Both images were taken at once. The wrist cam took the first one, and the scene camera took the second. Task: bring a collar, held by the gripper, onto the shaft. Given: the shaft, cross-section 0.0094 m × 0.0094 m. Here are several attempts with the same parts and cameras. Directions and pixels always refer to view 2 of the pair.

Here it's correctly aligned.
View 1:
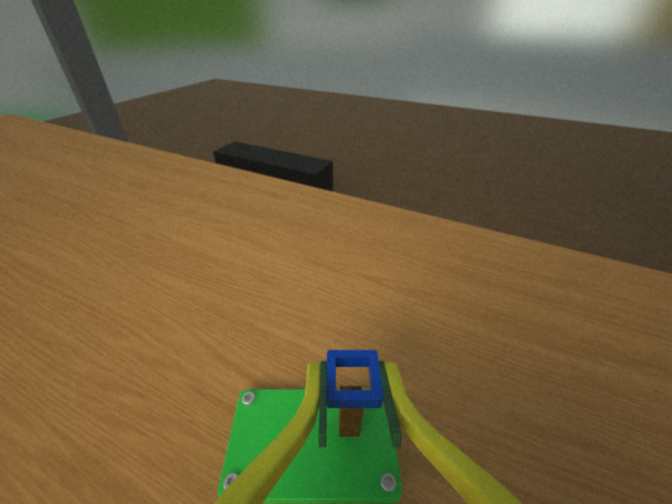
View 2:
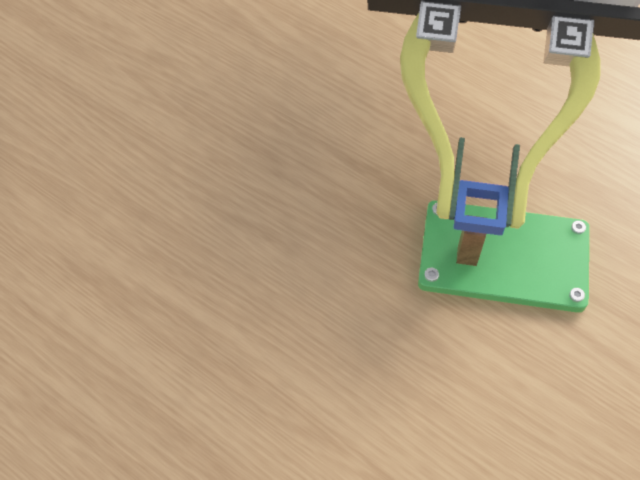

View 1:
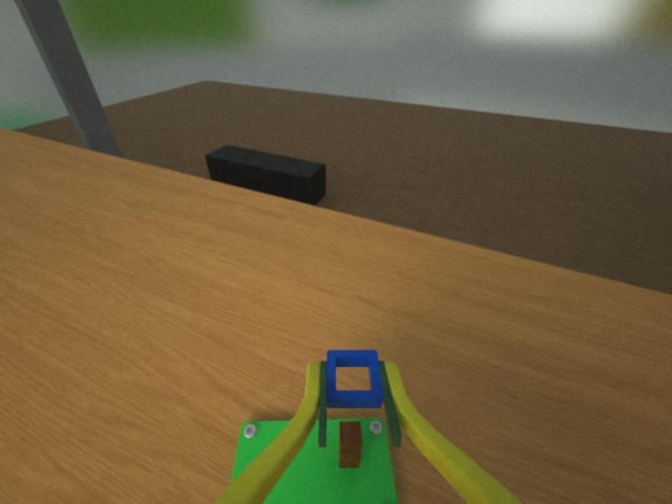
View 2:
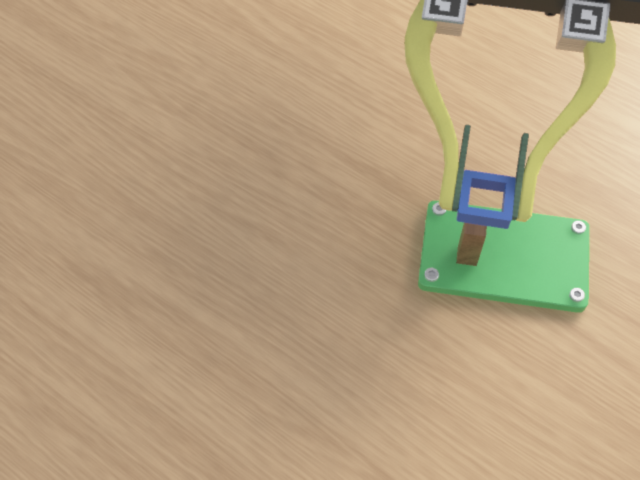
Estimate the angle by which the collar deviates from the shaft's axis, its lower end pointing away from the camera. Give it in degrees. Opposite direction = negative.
0

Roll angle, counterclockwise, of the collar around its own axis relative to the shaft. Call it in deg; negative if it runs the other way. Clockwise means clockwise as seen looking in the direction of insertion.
-1

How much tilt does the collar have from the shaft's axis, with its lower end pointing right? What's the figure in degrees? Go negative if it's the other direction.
0
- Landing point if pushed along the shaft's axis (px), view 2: (474, 239)

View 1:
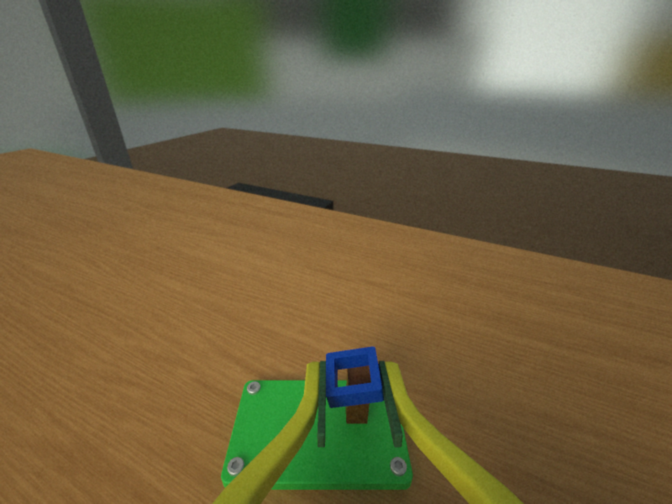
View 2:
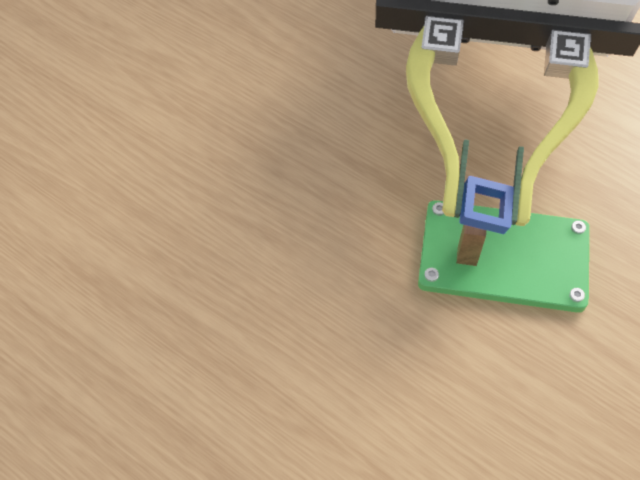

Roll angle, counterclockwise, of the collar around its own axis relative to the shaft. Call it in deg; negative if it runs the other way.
0

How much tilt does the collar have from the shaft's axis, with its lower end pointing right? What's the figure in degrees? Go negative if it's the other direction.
-12
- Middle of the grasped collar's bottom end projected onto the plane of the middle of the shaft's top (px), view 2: (482, 213)

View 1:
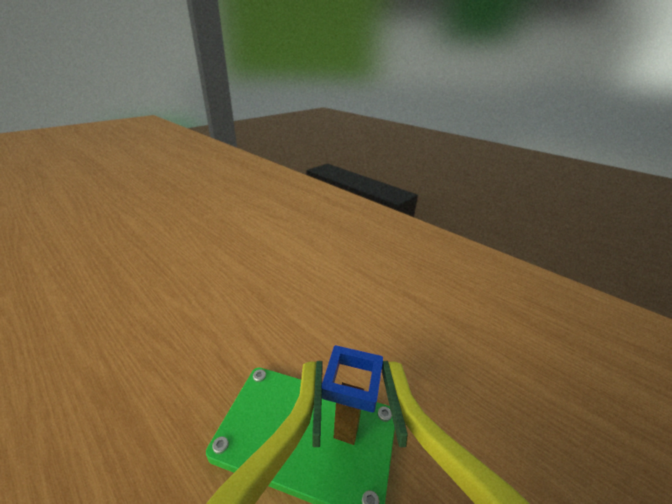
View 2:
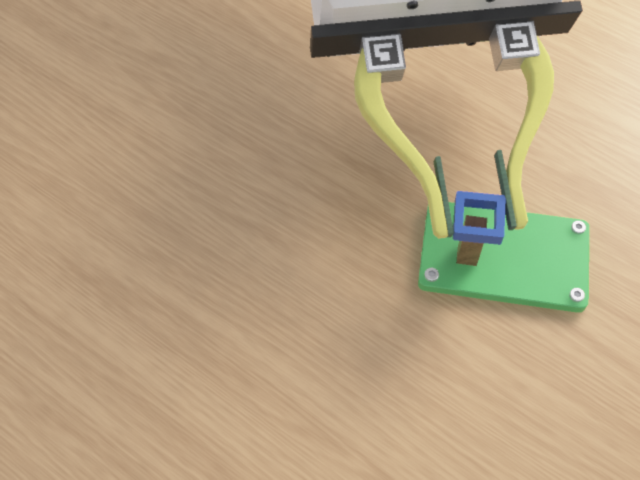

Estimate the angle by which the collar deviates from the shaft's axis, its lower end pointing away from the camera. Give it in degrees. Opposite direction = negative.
0

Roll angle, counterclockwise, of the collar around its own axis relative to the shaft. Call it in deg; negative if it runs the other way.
2

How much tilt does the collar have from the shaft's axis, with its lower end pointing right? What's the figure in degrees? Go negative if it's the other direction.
0
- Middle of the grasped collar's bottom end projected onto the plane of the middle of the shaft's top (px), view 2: (475, 229)
